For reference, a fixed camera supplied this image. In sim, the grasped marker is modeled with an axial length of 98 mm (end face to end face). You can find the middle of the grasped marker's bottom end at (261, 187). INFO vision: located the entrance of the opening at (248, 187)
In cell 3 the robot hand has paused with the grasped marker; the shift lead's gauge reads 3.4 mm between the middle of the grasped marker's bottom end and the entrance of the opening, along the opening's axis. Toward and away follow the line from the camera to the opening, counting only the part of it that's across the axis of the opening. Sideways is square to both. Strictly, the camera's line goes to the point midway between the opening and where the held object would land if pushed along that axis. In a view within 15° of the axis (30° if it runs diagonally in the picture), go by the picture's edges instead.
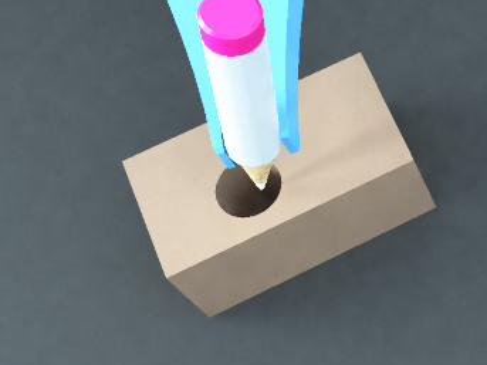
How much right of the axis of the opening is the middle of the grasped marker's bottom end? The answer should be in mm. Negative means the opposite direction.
3.2
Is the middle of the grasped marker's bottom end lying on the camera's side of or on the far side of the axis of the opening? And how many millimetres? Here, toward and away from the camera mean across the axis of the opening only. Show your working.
Lower end at (261, 187), opening at (248, 187)
Gap along the axis ≈ 3.4 mm
Pushed straight in, it lands at (265, 191)
Its miss has a component of 13.3 px towards the camera
Scale that way ≈ 2.7 px/mm
Offset = 13.3 / 2.7 = 4.9 mm
So: Camera's side, 4.9 mm
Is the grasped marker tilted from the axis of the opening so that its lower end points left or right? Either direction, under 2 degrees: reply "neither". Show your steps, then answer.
Lower end at (261, 187)
50 mm back along its center line: (247, 107)
If it were straight, that would be at (207, 116)
The difference has a component of 36.6 px right
At about 3.61 px/mm, that's 36.6 / 3.61 = 10.1 mm
Its top leans asin(10.1 / 50) = 12° that way, so its lower end points left
So: Left
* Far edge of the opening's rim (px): (230, 164)
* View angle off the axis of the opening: 31 degrees
